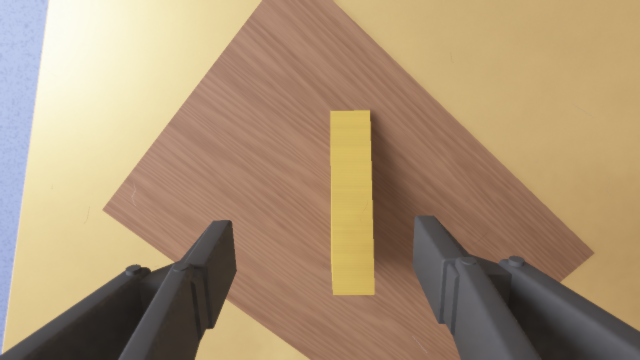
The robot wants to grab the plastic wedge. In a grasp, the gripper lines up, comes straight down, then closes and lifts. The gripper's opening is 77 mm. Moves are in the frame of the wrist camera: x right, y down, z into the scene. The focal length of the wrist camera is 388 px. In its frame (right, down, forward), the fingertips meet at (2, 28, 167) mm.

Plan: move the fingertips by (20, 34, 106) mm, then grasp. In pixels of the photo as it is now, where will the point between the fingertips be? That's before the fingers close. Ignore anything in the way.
(350, 267)

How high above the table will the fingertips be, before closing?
12 mm

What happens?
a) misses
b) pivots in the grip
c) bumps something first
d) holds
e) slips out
d

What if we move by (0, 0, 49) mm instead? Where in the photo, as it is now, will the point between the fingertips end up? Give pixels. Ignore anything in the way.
(323, 229)

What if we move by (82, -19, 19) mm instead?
(493, 198)

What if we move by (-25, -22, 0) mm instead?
(266, 192)

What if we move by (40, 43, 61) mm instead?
(390, 300)
